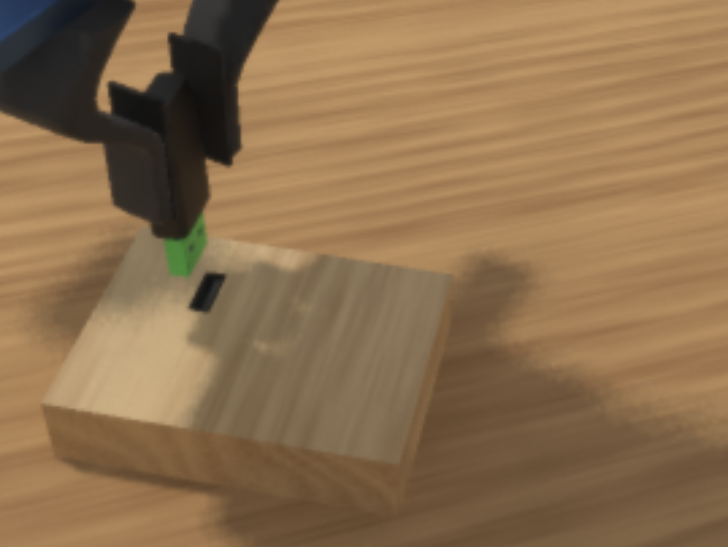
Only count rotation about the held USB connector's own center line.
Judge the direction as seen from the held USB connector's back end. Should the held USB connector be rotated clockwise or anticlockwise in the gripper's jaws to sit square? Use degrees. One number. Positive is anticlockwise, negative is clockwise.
-15

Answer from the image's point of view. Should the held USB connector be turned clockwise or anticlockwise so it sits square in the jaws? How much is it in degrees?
15° clockwise

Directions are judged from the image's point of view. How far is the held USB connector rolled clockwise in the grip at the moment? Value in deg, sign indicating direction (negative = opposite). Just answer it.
-15
